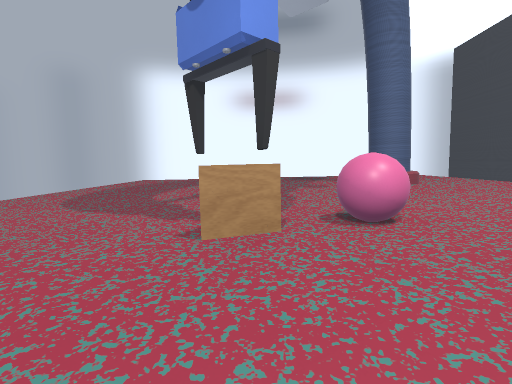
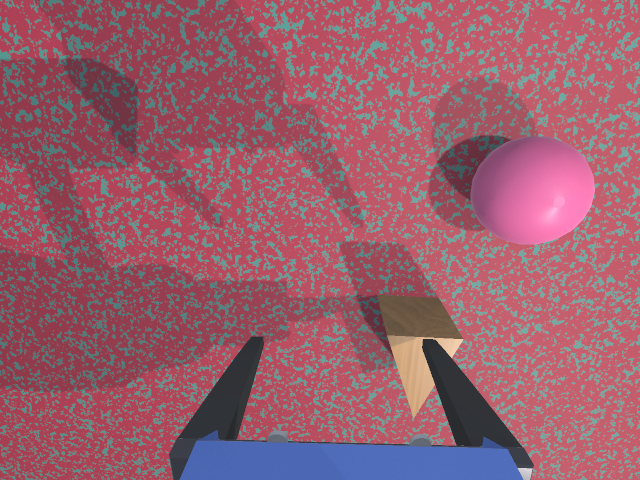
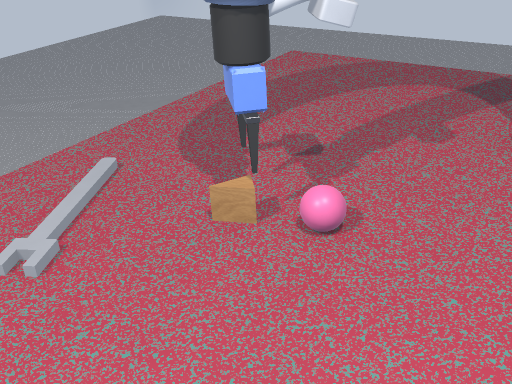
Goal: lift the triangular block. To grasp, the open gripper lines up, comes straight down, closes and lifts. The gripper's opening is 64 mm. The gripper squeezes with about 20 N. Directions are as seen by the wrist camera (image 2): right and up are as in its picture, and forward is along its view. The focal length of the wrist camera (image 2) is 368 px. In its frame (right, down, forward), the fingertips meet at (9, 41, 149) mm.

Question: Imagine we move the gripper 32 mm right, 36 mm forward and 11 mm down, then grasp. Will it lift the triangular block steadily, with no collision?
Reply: Yes
